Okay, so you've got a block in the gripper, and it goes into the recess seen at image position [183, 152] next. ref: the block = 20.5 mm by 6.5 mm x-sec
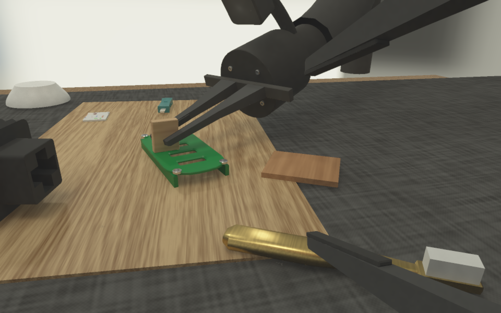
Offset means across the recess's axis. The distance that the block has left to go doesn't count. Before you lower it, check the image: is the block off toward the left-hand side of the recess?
Yes
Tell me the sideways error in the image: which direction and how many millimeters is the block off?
Left, 13 mm
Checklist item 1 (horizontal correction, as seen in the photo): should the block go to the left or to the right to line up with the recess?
Right
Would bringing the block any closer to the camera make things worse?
No
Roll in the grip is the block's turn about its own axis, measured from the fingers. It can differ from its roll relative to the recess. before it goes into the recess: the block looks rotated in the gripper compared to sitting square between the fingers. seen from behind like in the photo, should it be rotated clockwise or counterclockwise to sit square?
counterclockwise
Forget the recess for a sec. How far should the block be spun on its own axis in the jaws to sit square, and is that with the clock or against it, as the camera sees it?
21 degrees against the clock
